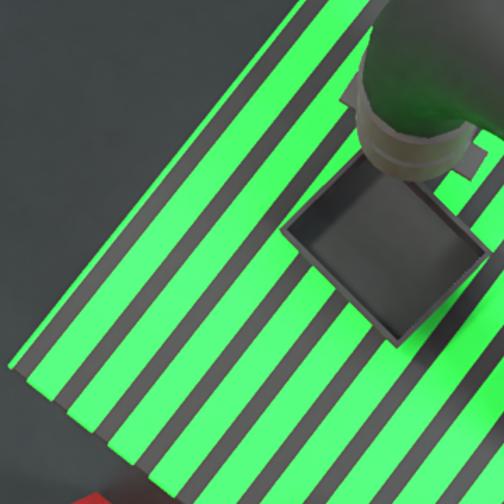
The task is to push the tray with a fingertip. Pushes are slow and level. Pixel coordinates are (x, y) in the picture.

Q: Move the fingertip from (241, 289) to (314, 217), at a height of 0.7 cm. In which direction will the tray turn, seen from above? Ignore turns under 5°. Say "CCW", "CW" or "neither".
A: CW
